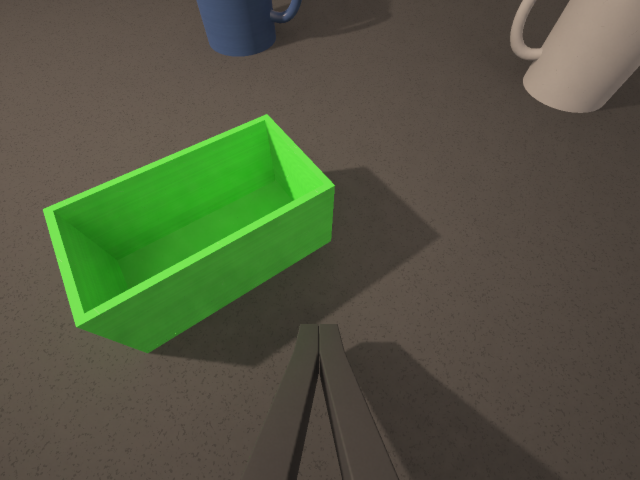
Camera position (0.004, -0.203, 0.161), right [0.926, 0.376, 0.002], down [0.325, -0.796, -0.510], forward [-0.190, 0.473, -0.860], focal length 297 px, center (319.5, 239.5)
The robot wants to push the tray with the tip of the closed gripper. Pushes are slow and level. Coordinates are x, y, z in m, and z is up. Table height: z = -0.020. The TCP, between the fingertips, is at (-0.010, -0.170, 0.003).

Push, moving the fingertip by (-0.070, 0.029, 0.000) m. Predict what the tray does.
It slides along with almost no turn.

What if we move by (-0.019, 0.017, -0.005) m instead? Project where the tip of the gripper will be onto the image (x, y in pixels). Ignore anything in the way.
(299, 297)
